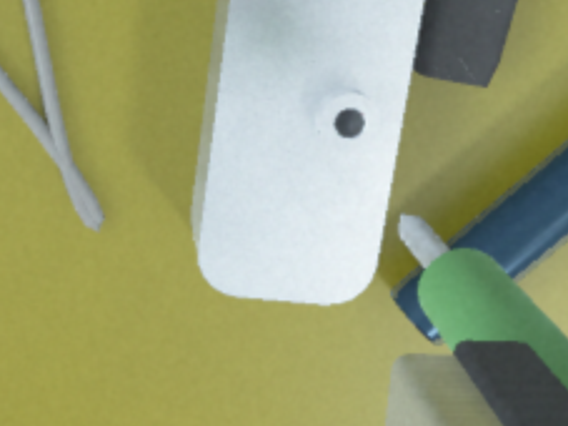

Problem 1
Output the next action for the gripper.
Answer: Shift the gripped part 4.5 mm toward the top of the picture. Then push it straight in.
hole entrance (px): [350, 123]
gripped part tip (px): [402, 216]
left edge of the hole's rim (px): [334, 123]
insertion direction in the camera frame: [0.00, -0.30, 0.95]
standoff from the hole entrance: 44.4 mm
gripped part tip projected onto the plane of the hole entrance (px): [348, 144]
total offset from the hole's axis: 4.5 mm
